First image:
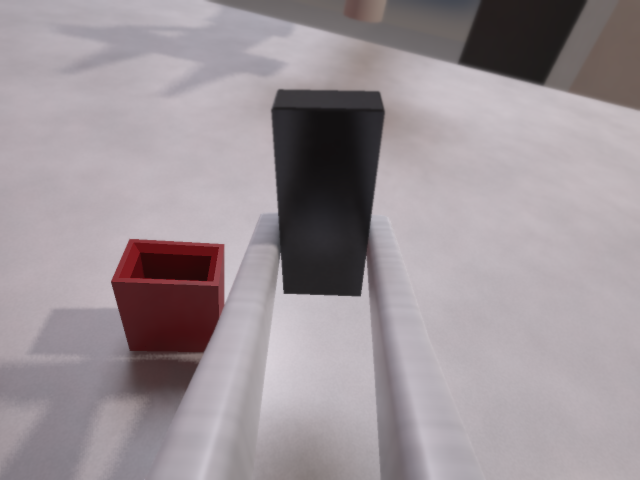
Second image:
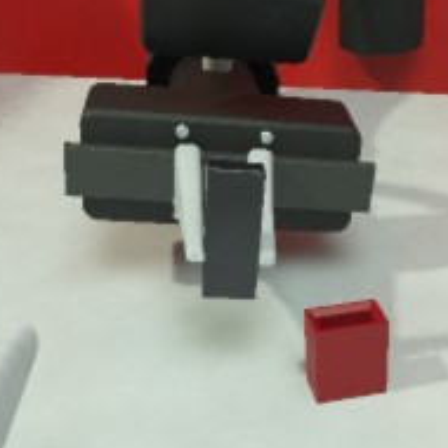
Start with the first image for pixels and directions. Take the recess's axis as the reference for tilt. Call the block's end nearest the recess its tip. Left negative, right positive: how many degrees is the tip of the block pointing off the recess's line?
8°

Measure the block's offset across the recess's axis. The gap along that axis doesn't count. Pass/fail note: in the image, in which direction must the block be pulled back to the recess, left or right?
Left

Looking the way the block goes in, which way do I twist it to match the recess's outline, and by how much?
Counterclockwise, 7°

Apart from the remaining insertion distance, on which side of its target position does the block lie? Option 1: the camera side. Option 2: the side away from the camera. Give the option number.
1

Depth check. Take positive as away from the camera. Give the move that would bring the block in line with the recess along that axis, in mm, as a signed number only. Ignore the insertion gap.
+14.5

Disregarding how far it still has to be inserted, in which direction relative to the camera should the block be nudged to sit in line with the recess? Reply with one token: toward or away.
away
